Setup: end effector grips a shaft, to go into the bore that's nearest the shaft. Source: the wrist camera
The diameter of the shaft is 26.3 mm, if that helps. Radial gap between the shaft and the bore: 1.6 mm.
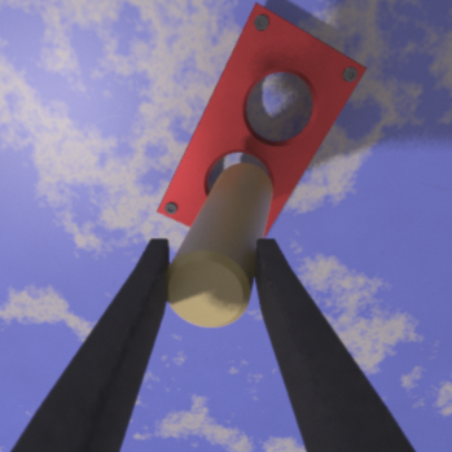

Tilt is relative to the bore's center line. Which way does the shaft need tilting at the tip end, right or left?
Left
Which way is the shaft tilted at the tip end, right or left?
Right
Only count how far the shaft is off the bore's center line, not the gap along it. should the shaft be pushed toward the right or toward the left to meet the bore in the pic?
toward the left
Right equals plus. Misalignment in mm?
2 mm
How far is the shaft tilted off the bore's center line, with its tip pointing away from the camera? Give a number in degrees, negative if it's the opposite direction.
1.6
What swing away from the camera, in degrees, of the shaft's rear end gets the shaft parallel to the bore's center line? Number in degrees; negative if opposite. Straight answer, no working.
1.6
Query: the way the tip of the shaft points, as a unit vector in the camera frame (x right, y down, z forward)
[0.17, -0.48, 0.86]
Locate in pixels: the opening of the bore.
[238, 184]
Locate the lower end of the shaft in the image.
[244, 190]
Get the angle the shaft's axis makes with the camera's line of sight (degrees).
19.4
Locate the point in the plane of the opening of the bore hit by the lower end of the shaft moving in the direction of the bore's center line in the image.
[243, 183]
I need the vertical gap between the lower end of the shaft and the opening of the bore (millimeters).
10
